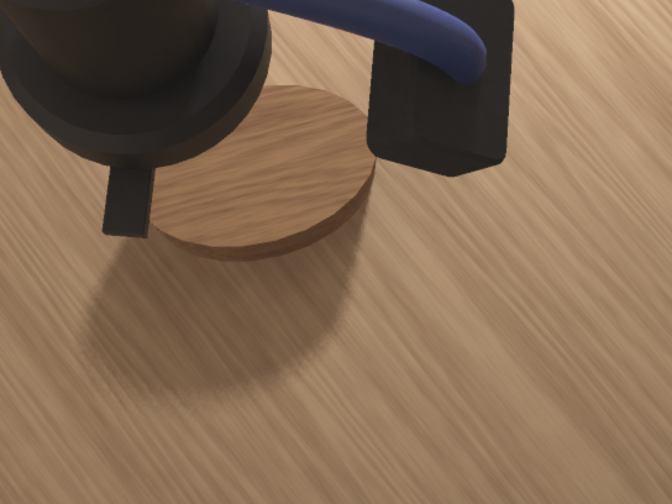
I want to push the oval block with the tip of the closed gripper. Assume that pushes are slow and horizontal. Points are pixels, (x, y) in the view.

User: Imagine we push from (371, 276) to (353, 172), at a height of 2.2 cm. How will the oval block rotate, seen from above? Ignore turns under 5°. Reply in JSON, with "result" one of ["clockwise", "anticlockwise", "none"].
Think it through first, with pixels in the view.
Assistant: In the view, it goes mostly up.
The center of mass is at (259, 175).
The push's line passes right of the center of mass.
Pushing up, right of the center of mass, turns it counterclockwise.
Answer: {"result": "anticlockwise"}
